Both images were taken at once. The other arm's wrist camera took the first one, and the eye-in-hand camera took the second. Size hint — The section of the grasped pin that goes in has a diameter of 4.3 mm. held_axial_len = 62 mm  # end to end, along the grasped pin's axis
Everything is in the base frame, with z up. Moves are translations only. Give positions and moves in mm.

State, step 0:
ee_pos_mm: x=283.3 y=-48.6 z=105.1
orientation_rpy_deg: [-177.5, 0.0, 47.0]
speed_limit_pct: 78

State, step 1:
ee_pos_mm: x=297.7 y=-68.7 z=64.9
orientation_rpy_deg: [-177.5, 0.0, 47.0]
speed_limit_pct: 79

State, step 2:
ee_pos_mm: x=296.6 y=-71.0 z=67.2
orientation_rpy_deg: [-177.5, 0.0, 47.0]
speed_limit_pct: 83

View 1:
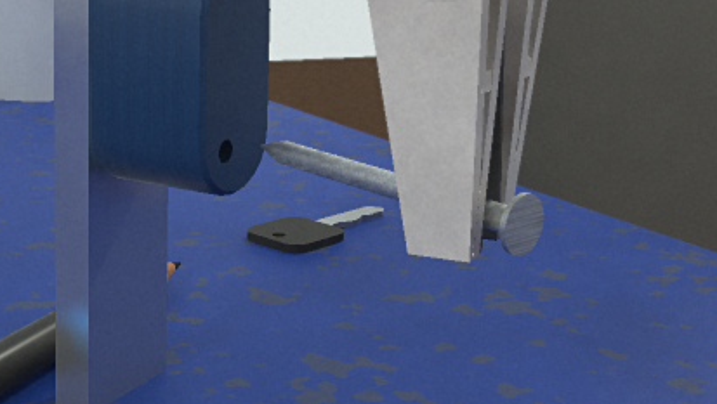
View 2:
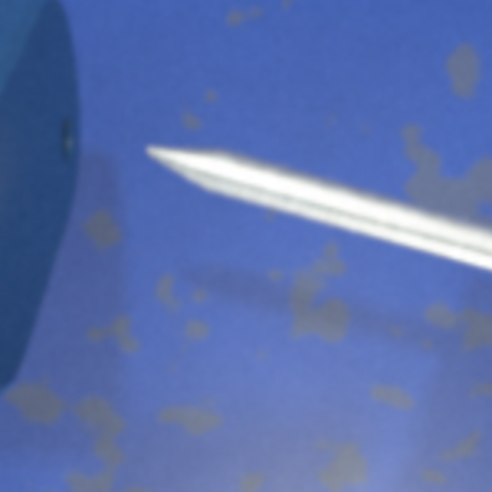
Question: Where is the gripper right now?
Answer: x=296.6 y=-71.0 z=67.2
